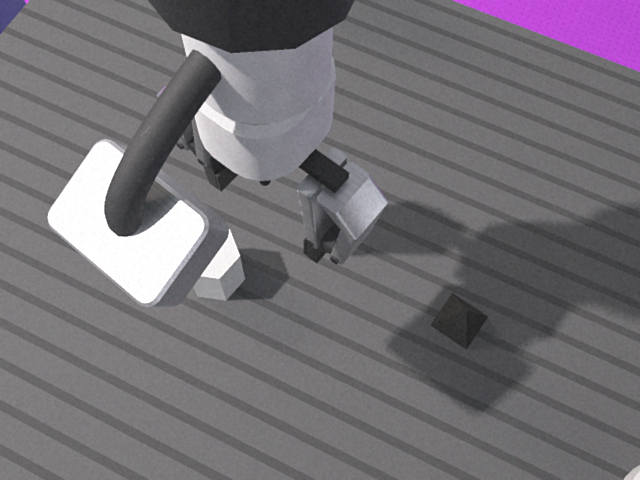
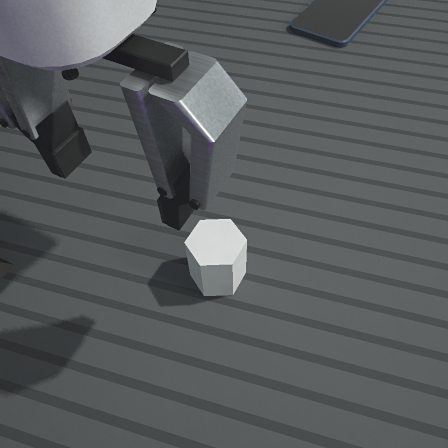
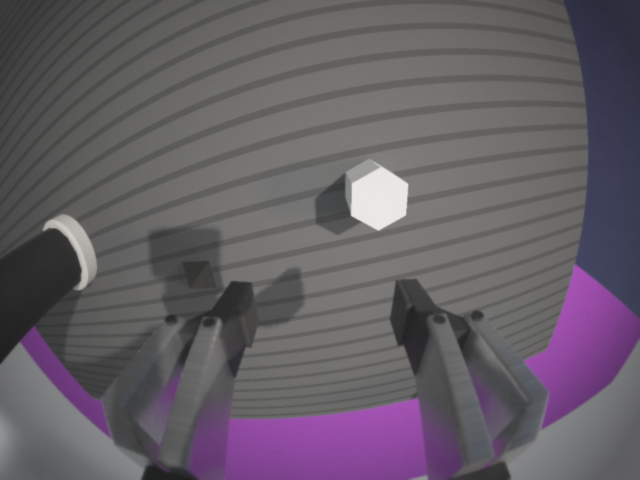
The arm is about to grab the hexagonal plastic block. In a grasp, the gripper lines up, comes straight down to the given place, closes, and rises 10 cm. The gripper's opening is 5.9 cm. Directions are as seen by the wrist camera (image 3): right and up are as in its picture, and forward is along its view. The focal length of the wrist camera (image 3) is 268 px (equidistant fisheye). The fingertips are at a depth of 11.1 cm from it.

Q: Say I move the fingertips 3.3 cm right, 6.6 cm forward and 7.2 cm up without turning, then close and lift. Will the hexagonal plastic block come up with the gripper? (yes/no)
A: yes
